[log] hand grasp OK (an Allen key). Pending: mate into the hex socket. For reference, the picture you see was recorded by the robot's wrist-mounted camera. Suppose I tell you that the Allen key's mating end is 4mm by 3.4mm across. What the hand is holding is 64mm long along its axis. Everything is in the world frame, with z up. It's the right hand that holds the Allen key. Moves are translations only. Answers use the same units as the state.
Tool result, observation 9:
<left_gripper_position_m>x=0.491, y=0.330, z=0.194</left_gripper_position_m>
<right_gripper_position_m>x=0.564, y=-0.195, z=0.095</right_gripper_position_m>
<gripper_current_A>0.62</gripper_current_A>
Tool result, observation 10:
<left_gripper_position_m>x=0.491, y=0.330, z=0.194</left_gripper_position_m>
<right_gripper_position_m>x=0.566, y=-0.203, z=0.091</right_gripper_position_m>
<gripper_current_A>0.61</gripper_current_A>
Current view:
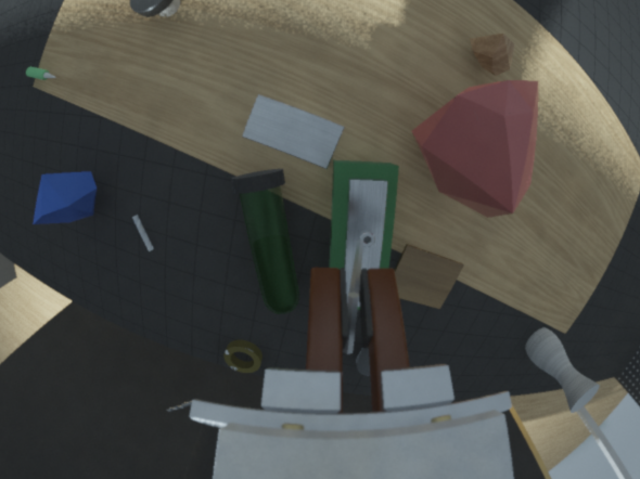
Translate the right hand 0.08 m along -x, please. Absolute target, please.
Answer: x=0.486, y=-0.203, z=0.091
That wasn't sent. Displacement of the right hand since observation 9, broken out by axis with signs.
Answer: x=0.002, y=-0.008, z=-0.004
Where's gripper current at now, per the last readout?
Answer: 0.61 A
